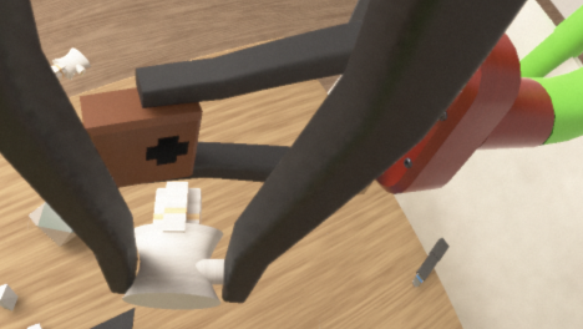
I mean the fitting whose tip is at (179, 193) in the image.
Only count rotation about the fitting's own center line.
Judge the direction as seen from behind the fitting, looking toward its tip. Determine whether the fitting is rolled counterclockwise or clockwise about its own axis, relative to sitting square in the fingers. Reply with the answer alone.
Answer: Counterclockwise
